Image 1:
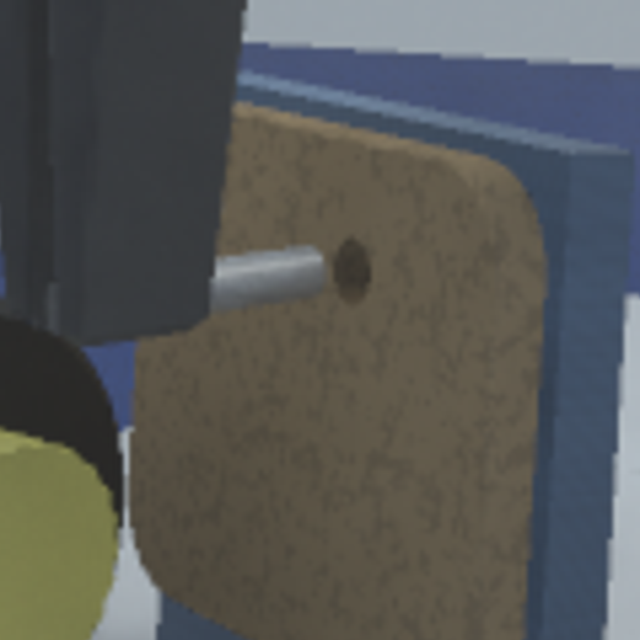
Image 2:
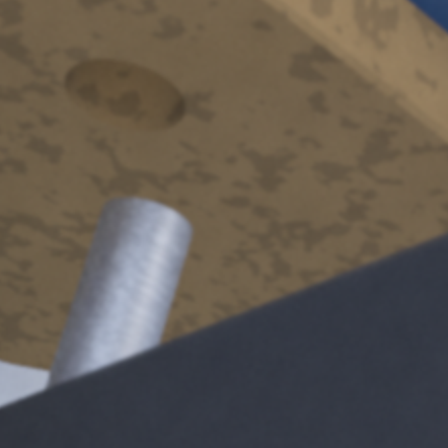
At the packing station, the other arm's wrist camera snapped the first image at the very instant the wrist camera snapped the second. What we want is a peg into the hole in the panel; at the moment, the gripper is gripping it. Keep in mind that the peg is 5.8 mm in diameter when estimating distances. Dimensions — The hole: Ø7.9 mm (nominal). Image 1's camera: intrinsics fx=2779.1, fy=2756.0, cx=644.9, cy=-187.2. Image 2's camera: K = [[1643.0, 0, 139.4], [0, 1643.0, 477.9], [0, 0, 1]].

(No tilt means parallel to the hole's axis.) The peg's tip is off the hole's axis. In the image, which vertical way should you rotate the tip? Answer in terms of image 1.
Down
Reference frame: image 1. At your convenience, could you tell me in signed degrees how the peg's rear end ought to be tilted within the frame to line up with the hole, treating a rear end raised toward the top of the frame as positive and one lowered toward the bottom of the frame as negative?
+5°
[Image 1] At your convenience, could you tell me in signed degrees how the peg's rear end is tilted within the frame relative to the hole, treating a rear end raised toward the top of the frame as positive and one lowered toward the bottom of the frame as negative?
-5°
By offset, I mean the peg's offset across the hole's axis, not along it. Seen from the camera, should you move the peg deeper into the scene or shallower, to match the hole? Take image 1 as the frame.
Deeper
